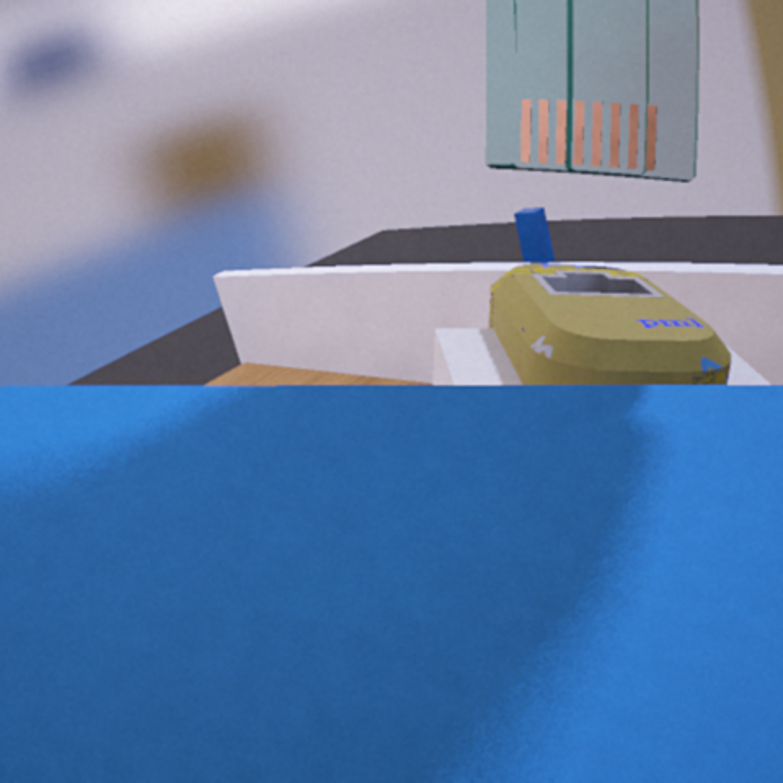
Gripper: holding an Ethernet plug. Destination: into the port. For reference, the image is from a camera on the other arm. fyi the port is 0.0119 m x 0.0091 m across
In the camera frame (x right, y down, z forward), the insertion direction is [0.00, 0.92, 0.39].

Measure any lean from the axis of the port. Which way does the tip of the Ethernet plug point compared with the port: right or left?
Right
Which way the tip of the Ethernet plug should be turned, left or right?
It should be turned to the left.
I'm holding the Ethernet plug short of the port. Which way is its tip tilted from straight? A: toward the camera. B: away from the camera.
A
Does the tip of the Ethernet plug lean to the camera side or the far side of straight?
It leans to the camera side, by 4°.
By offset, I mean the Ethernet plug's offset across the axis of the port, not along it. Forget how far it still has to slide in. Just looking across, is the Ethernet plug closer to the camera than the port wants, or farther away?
closer
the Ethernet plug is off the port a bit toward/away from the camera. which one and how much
toward, 43.3 mm
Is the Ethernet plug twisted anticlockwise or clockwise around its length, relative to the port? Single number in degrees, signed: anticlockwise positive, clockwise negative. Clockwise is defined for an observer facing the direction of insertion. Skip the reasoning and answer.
-27
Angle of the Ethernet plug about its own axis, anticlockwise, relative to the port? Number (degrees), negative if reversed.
-27
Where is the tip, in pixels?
(595, 173)
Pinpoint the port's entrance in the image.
(596, 285)
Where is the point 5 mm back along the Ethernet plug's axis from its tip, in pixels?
(598, 88)
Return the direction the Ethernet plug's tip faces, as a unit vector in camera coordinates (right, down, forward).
[0.01, 0.95, 0.31]
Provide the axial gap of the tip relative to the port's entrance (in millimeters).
17.5
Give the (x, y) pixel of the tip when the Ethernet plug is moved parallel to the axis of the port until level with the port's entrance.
(568, 446)
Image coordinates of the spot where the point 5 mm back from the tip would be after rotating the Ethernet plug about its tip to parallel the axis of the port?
(600, 88)
